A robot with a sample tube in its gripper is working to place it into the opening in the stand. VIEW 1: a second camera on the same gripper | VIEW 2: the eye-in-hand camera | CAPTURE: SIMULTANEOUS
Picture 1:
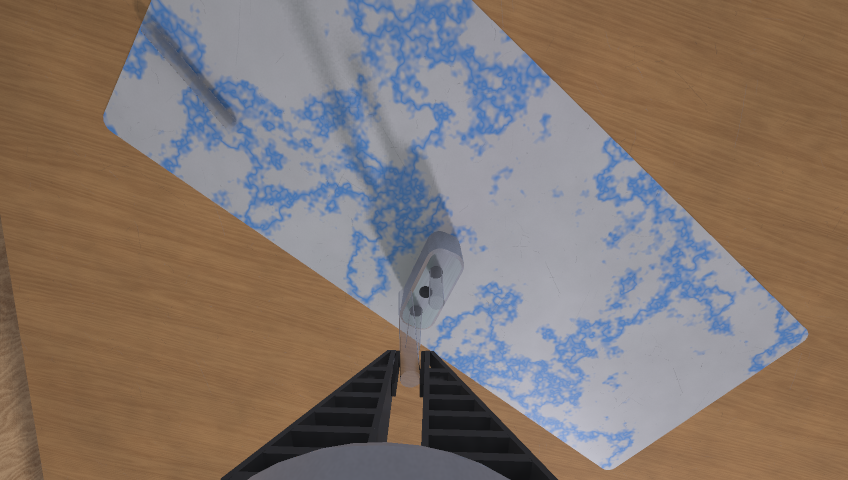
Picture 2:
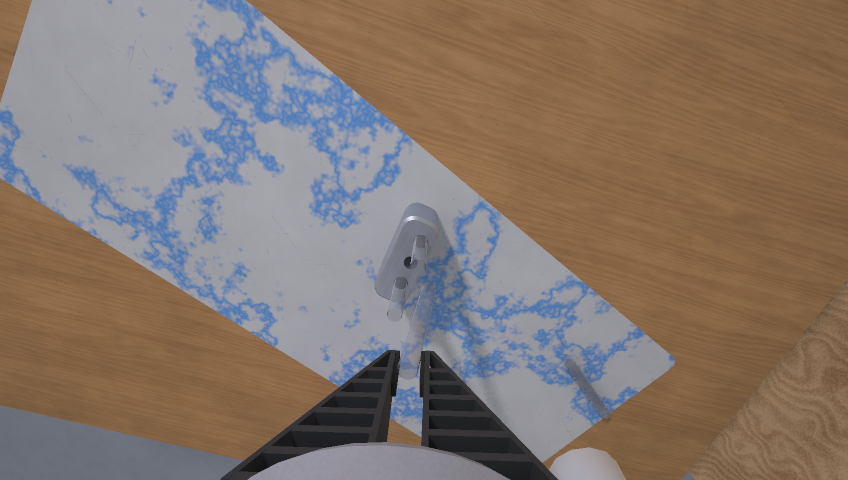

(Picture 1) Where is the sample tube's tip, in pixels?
[405, 293]
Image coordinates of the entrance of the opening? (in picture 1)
[425, 292]
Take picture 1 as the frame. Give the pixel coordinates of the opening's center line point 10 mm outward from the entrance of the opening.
[425, 299]
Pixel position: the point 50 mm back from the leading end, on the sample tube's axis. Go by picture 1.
[408, 348]
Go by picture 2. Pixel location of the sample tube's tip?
[428, 289]
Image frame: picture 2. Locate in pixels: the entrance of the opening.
[410, 262]
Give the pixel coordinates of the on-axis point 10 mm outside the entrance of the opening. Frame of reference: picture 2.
[409, 269]
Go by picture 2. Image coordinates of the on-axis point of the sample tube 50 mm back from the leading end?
[414, 341]
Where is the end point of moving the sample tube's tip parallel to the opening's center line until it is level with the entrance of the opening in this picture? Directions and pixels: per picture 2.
[429, 275]
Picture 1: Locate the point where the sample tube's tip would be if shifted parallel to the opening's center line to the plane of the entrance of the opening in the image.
[407, 279]
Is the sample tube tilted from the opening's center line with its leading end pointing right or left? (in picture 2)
right
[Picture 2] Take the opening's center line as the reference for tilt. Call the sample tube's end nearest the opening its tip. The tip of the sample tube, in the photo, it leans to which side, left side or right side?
right
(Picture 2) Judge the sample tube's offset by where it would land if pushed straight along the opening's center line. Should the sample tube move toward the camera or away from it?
toward
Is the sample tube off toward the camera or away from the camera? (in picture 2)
away from the camera
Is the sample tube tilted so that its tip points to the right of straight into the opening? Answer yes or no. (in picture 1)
no
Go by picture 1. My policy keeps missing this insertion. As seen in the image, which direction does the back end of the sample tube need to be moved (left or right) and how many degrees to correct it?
Left, 6 degrees
